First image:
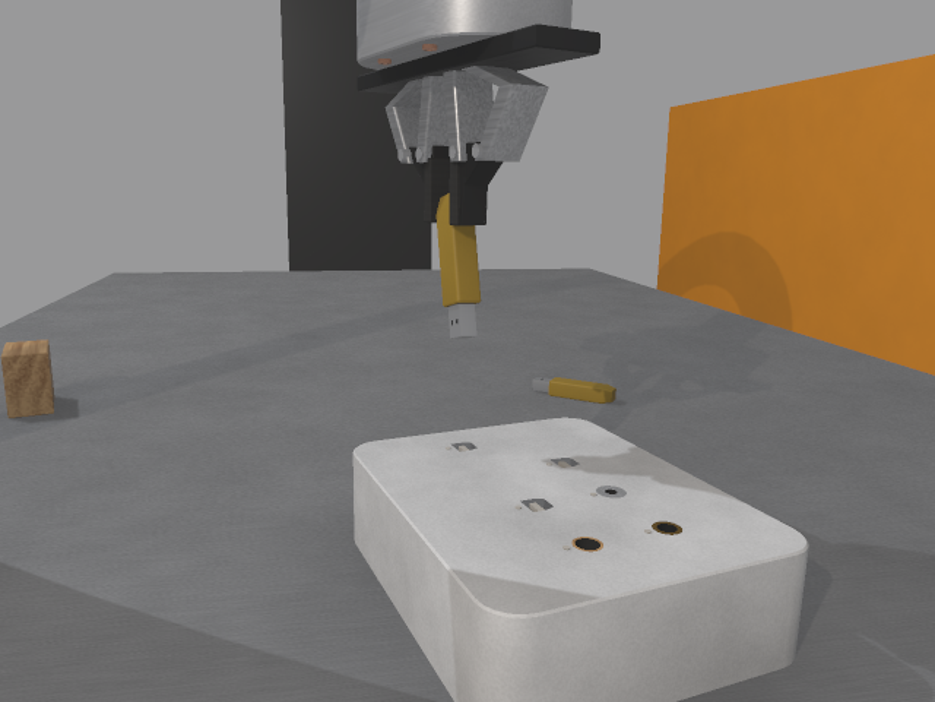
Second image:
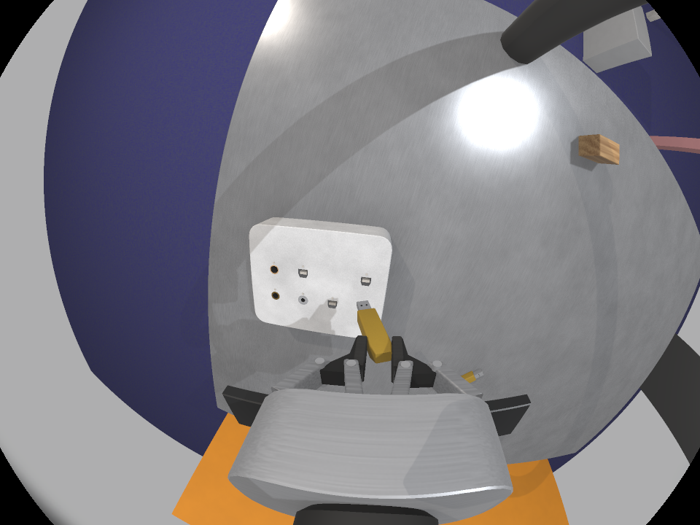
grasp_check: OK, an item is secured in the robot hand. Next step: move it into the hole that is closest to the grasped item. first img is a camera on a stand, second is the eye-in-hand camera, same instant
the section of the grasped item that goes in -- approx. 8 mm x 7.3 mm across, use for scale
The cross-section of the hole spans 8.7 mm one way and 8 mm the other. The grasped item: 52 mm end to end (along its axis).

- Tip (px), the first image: [464, 337]
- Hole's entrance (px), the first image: [464, 446]
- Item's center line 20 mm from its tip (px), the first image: [460, 283]
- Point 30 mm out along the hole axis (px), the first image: [466, 368]
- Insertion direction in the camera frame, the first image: [-0.01, 0.98, 0.21]
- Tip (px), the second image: [362, 305]
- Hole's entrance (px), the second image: [365, 281]
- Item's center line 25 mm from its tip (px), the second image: [371, 326]
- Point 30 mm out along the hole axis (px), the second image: [363, 298]
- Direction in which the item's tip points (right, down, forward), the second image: [-0.18, -0.39, 0.90]
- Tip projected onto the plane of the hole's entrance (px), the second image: [365, 280]
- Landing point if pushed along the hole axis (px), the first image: [462, 446]
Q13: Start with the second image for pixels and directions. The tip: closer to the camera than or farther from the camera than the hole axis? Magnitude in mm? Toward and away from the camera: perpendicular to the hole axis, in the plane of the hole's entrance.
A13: 0.8 mm closer
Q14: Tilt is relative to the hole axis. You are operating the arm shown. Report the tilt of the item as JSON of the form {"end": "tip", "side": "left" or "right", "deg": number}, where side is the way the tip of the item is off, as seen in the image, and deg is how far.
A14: {"end": "tip", "side": "left", "deg": 17}
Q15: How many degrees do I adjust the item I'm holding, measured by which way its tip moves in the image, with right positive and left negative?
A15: 17°
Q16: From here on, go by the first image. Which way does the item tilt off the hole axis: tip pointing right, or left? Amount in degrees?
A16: 5° right
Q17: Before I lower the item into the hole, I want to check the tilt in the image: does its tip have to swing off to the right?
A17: No
